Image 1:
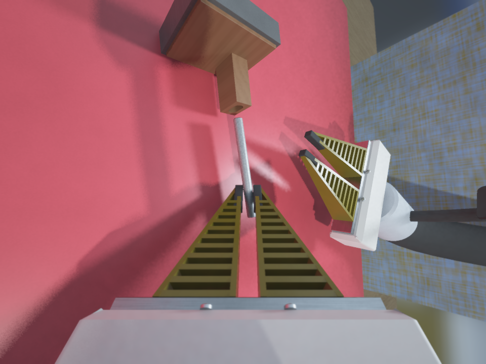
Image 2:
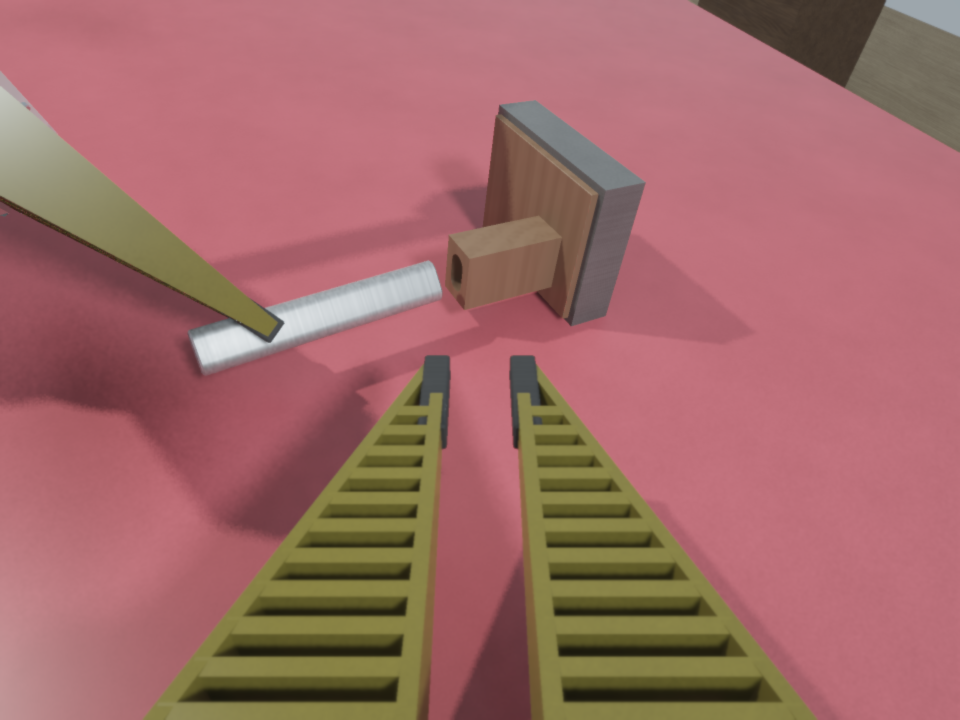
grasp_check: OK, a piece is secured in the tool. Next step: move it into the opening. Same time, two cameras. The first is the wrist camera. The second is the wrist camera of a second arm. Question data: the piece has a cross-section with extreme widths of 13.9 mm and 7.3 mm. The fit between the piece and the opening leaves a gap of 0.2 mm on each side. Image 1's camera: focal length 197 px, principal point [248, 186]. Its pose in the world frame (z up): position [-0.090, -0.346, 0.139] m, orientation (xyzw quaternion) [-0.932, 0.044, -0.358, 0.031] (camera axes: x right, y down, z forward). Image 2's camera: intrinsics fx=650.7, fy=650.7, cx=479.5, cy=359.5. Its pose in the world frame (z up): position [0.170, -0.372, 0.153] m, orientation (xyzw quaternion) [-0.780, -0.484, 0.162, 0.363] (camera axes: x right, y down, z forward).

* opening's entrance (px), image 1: [235, 109]
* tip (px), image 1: [237, 120]
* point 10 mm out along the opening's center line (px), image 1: [237, 121]
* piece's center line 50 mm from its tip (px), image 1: [246, 181]
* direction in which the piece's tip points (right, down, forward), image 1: [-0.14, -0.99, -0.03]
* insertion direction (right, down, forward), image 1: [-0.10, -0.99, 0.03]
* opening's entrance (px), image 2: [456, 273]
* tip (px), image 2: [435, 280]
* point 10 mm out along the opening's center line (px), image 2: [430, 279]
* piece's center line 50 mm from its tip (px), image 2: [291, 324]
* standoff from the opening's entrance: 8.7 mm
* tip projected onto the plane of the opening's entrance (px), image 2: [457, 274]
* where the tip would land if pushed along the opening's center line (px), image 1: [236, 109]

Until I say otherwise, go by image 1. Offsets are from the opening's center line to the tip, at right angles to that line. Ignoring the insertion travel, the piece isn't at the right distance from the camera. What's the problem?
It's too far from the camera.

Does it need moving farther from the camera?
No.

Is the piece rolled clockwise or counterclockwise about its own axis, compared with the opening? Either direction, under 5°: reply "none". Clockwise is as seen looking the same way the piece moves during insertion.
counterclockwise

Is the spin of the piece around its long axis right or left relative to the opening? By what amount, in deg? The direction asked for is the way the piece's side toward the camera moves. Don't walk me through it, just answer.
left, 41.3°

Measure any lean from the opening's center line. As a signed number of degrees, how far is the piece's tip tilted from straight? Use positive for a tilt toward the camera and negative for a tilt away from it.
+3.1°

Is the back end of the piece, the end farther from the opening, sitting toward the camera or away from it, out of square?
Away from it

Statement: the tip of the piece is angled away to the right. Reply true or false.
false

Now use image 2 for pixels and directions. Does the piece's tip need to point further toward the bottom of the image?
Yes

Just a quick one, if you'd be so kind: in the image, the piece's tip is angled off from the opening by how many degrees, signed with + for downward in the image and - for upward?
-3.1°
